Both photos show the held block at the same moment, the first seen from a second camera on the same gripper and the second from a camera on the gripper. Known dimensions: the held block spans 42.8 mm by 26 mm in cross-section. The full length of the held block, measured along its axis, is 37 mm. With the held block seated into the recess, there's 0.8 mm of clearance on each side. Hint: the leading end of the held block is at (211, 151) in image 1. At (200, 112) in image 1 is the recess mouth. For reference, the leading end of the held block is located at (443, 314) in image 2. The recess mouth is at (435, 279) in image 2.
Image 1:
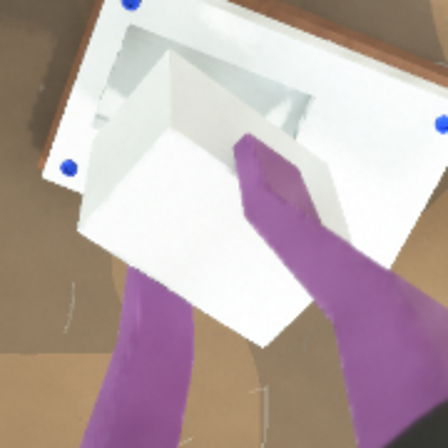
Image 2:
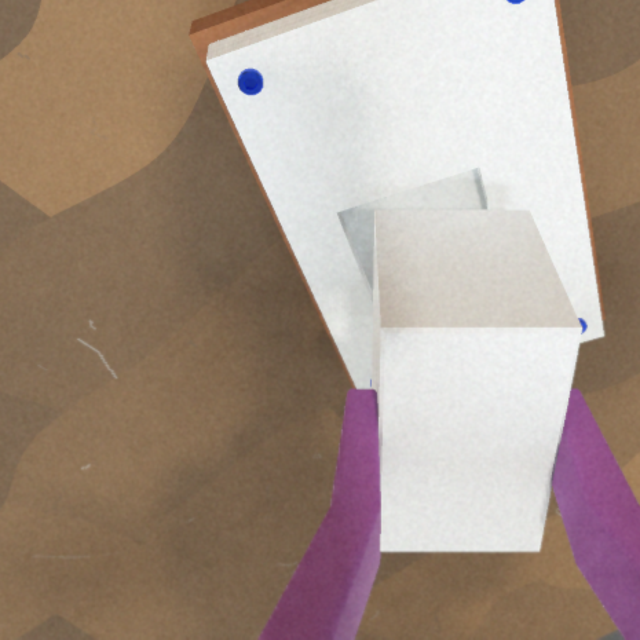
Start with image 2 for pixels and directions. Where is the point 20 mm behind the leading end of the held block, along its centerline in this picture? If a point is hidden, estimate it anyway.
(455, 381)

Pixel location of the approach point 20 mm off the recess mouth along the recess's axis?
(453, 345)

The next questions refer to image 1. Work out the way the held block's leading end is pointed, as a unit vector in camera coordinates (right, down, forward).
[-0.02, -0.31, 0.95]

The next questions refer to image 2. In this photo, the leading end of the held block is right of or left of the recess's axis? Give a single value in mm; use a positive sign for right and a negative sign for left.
-0.3

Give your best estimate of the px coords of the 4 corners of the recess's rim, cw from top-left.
(336, 212), (479, 166), (521, 337), (400, 371)

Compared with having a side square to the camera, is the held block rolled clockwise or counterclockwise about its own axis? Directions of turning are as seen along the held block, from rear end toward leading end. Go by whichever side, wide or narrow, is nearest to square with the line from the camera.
Clockwise

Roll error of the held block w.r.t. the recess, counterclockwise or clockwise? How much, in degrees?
18° clockwise

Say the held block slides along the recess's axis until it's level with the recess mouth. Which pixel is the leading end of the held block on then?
(430, 263)

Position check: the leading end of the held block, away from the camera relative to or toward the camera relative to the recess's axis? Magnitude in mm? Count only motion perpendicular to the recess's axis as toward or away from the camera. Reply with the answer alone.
4.3 mm toward

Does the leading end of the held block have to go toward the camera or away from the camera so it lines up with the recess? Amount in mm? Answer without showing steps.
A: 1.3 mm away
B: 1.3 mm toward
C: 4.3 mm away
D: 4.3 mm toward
C

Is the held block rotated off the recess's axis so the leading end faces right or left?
Right

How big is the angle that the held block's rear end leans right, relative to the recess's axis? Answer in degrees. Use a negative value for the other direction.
-3

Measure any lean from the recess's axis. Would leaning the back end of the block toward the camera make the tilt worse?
Yes

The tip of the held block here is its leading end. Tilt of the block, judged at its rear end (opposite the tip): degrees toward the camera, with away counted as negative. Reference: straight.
8°

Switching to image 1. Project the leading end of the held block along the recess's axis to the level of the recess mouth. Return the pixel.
(218, 119)

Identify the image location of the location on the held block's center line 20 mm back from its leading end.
(215, 199)

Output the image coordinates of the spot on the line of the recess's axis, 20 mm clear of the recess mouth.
(190, 152)
